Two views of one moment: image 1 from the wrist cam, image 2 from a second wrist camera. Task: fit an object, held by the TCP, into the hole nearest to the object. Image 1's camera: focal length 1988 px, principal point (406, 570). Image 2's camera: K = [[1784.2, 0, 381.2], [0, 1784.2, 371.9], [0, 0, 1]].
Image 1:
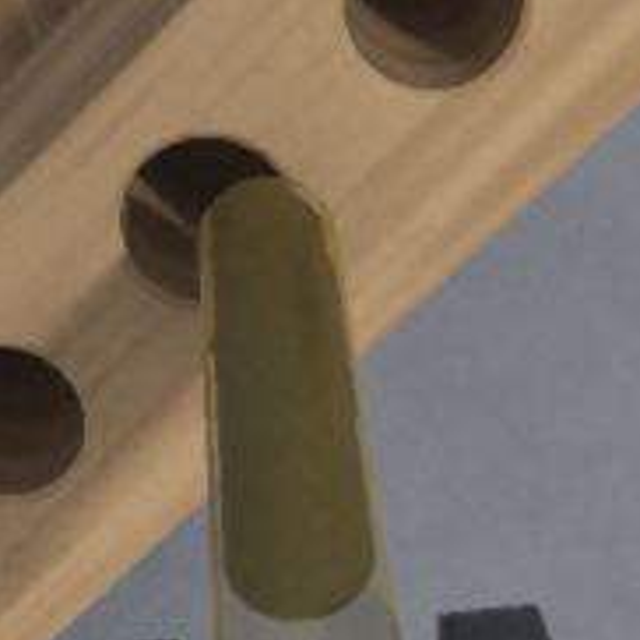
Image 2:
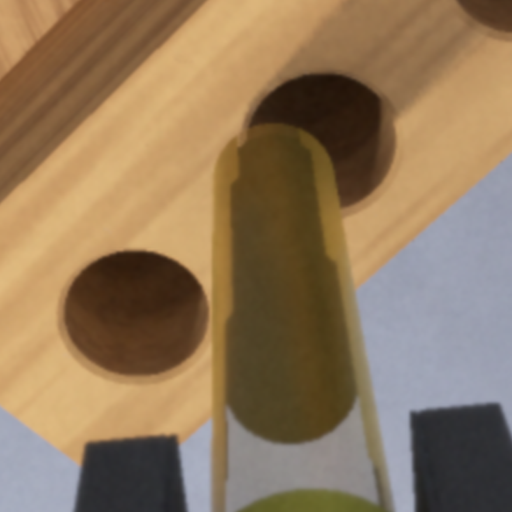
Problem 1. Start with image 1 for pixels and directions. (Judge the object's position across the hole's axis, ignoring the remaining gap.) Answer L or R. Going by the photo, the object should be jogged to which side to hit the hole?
L

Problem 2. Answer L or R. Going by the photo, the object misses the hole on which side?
R

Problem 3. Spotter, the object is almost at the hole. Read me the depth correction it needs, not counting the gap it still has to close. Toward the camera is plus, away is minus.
-0.9 mm

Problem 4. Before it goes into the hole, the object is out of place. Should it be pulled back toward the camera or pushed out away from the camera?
Pushed out

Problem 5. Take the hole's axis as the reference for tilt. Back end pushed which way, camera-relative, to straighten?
Toward the camera.
